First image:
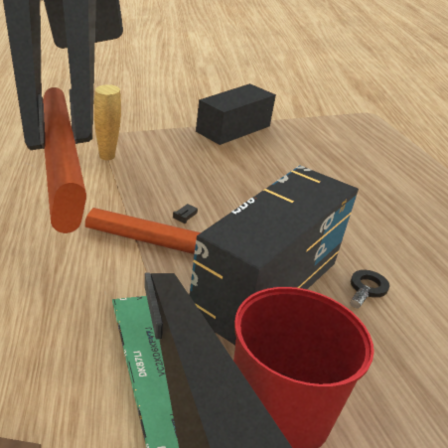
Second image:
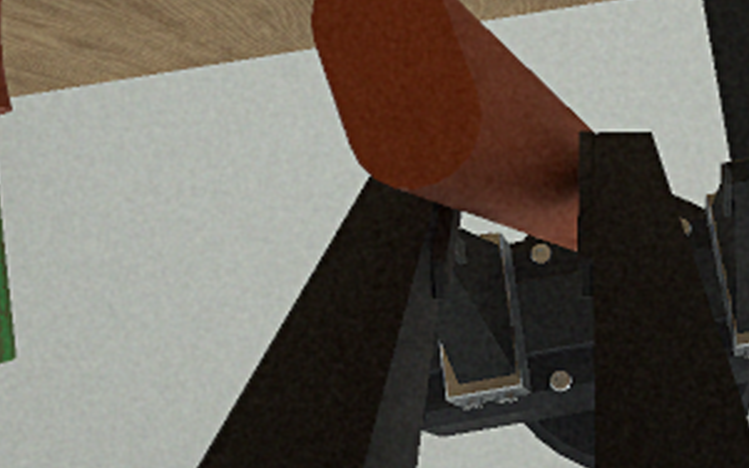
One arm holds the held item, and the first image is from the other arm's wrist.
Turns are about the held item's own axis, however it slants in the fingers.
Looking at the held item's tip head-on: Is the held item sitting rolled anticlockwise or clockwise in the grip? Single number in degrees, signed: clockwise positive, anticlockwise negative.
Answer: 21
